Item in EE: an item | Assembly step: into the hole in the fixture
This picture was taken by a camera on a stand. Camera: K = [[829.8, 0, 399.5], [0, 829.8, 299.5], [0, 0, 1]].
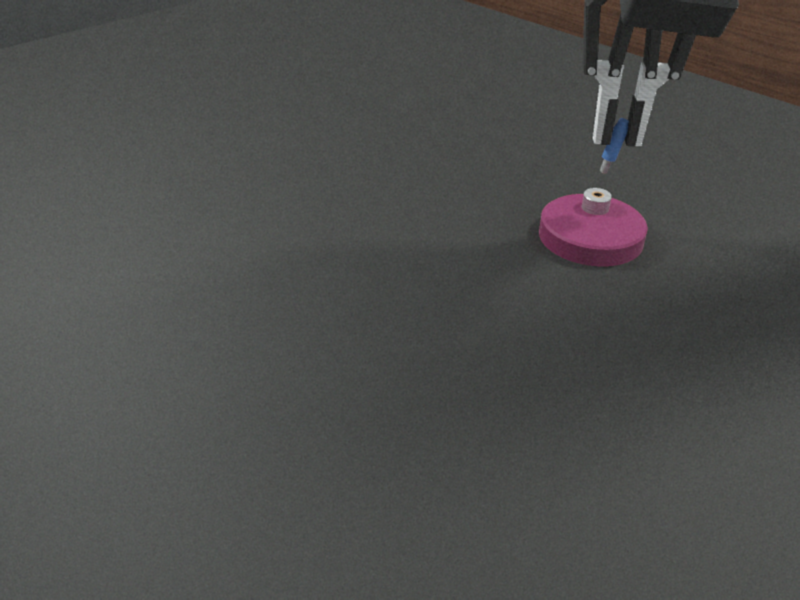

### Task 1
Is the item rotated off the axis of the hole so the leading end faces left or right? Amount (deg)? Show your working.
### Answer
Leading end at [603, 172]
30 mm back along its center line: [618, 133]
If it were straight, that would be at [611, 132]
The difference has a component of 8.0 px right
At about 1.52 px/mm, that's 8.0 / 1.52 = 5.3 mm
Its rear end leans asin(5.3 / 30) = 10° that way, so its leading end points left
Answer: 10° left

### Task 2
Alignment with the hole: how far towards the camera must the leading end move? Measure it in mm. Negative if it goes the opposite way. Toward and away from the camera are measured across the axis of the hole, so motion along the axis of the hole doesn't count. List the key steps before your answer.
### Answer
Leading end at [603, 172], hole at [597, 194]
Gap along the axis ≈ 20.6 mm
Pushed straight in, it lands at [598, 197]
Its miss has a component of 3.2 px towards the camera
Scale that way ≈ 0.68 px/mm
Offset = 3.2 / 0.68 = 4.7 mm
Answer: -4.7

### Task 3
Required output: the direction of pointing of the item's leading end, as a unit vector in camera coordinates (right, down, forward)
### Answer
[-0.20, 0.78, 0.60]

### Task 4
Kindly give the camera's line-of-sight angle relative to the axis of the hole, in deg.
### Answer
62
